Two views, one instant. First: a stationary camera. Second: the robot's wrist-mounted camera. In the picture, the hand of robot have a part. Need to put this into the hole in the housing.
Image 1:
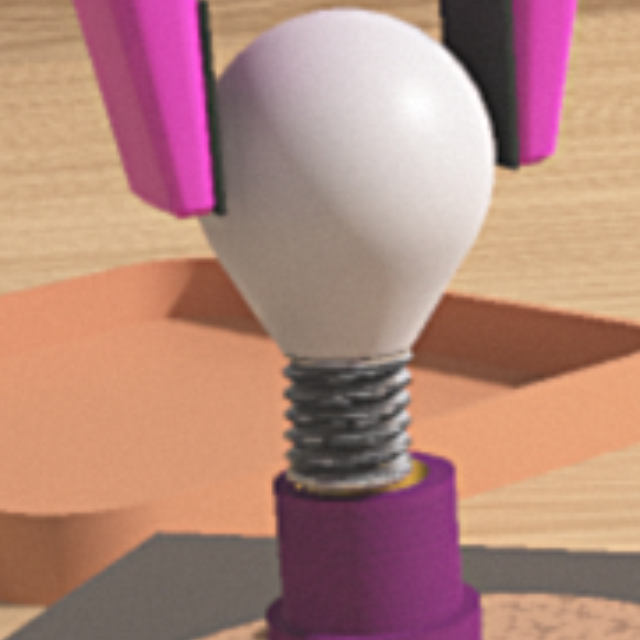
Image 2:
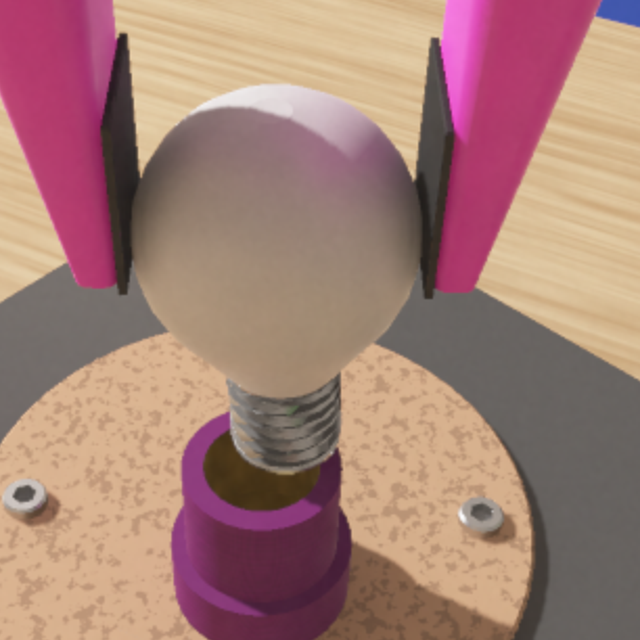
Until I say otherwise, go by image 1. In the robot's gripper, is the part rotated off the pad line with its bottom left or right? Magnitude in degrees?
Left, 2.8°
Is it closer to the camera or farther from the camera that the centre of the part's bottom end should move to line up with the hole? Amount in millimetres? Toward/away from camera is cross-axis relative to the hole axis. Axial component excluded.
Farther, 4.7 mm
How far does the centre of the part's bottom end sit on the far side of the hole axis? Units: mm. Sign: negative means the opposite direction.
-4.7
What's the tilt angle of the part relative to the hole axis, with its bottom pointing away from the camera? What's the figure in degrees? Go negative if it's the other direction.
-0.9
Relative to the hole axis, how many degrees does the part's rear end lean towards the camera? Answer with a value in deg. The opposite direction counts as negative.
-0.9
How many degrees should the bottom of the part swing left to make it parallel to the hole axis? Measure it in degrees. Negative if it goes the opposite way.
-2.7
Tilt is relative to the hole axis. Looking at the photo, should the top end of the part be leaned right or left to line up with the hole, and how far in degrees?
Left, 2.7°
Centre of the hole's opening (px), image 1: (363, 475)
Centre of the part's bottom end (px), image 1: (348, 474)
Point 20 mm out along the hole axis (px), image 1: (350, 291)
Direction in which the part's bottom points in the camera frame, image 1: [0.05, 0.92, 0.38]
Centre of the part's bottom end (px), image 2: (286, 434)
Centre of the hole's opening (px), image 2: (261, 465)
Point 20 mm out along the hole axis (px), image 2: (261, 349)
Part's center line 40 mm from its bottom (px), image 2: (273, 172)
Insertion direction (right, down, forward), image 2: [-0.02, 0.70, 0.71]
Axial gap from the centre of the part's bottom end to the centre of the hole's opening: 1.5 mm
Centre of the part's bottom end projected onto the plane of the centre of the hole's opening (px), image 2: (286, 442)
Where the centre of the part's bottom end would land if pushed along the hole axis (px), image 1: (349, 488)
